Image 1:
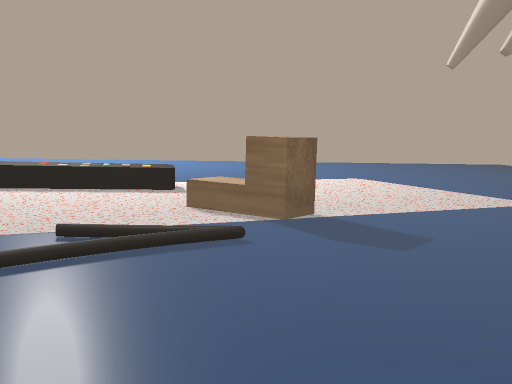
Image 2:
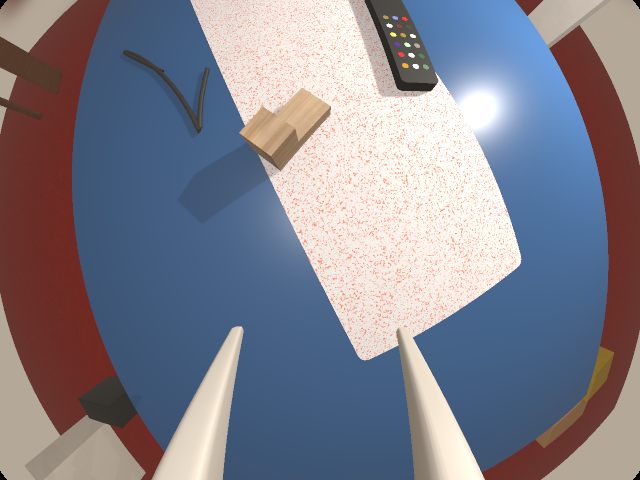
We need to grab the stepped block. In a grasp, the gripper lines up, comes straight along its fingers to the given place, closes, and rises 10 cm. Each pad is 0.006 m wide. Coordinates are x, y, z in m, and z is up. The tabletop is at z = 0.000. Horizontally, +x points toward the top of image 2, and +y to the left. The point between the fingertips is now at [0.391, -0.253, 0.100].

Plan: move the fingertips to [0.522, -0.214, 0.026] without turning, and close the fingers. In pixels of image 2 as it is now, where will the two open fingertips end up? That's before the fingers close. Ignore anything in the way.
[227, 141] and [322, 137]

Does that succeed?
Yes.
